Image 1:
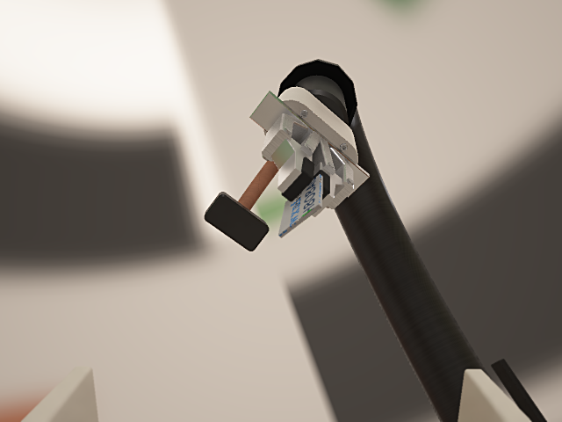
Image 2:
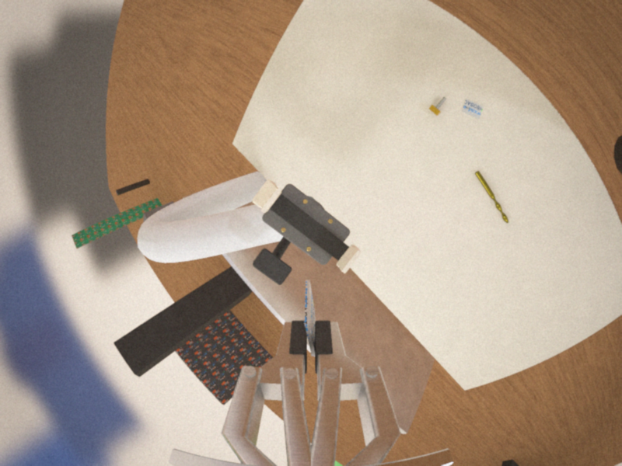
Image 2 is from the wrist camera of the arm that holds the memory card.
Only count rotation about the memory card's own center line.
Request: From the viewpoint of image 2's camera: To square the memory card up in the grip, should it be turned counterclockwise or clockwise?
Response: Clockwise

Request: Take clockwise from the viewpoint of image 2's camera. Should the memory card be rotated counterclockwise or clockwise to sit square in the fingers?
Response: Clockwise

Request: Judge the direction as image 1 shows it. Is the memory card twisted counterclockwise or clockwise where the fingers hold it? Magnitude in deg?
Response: Clockwise, 7°
